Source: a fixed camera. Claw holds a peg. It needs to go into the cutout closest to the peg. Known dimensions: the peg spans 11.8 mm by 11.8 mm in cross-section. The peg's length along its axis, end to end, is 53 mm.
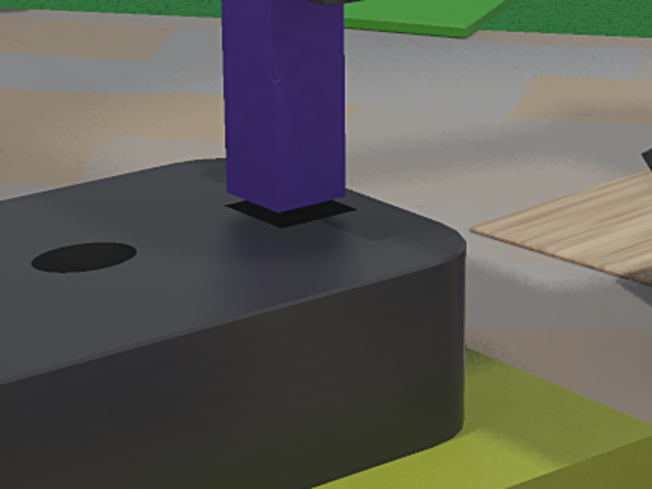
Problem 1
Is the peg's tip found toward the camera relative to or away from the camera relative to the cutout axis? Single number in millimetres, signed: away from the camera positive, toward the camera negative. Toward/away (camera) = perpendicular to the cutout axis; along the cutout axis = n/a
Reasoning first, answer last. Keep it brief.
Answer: Leading end at (286, 194), cutout at (290, 207)
Gap along the axis ≈ 2.1 mm
Pushed straight in, it lands at (286, 208)
Its miss has a component of 1.0 px toward the camera
Scale that way ≈ 2.18 px/mm
Offset = 1.0 / 2.18 = 0.5 mm
So: -0.5
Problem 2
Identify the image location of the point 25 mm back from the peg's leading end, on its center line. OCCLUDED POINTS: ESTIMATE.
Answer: (282, 15)
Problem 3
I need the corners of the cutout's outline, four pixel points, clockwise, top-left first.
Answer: (223, 205), (299, 187), (358, 209), (281, 228)
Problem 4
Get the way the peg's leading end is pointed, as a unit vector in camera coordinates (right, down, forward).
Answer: [-0.02, 0.92, 0.40]
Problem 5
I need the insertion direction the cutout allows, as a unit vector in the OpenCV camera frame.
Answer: [-0.01, 0.92, 0.40]
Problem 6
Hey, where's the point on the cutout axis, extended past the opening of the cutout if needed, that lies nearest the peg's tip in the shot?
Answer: (290, 193)
